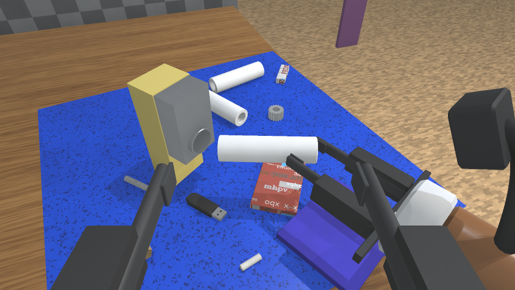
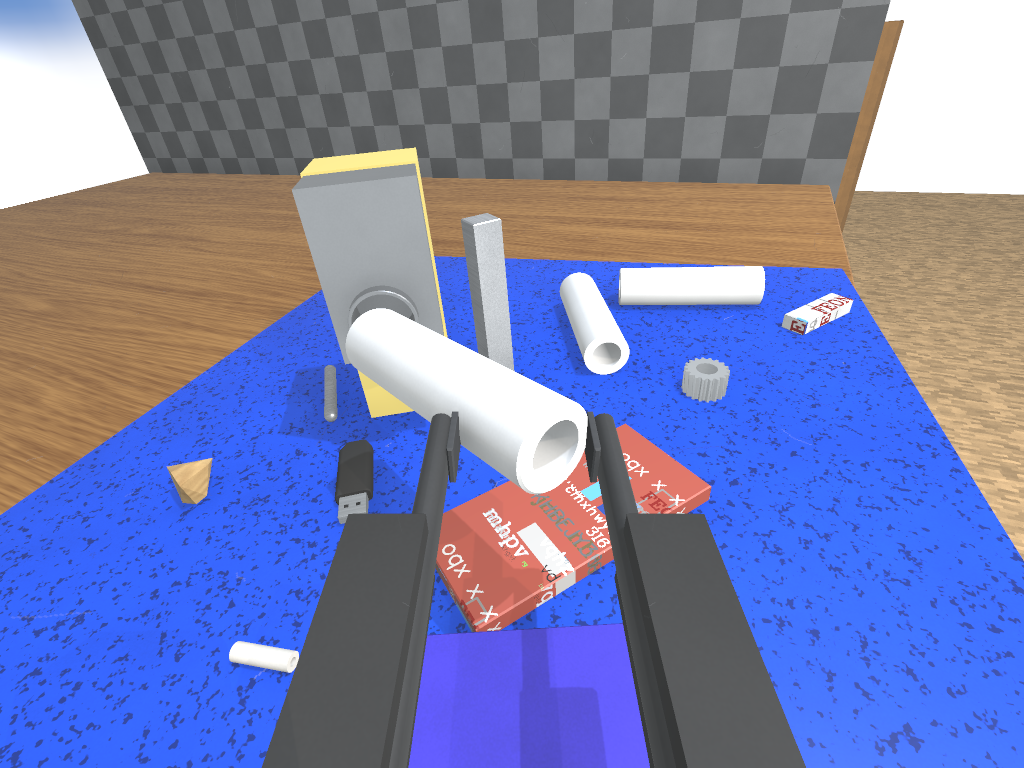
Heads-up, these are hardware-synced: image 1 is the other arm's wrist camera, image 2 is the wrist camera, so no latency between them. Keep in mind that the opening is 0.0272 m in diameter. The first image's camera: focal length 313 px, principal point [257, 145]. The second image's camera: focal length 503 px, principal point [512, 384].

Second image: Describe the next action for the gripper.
Swing the grasped tube's rear end 29.3° left and 12.3° away from the camera, pivoting on its tip. Shift the grasped tube 1.4 mm right and 4.2 mm away from the camera. Then slide it straight in.
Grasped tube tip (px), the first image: [220, 148]
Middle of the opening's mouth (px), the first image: [202, 141]
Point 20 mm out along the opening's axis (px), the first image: [216, 149]
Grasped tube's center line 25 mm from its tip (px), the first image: [244, 148]
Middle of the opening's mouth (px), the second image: [383, 323]
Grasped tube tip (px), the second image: [378, 341]
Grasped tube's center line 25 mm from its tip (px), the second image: [411, 362]
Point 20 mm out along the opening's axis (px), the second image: [381, 345]
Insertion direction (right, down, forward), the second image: [-0.17, -0.54, 0.82]
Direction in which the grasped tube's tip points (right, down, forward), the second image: [-0.66, -0.35, 0.67]
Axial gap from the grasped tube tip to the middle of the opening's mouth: 25.4 mm
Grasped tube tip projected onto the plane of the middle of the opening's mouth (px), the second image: [381, 314]
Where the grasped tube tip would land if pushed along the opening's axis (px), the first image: [201, 138]
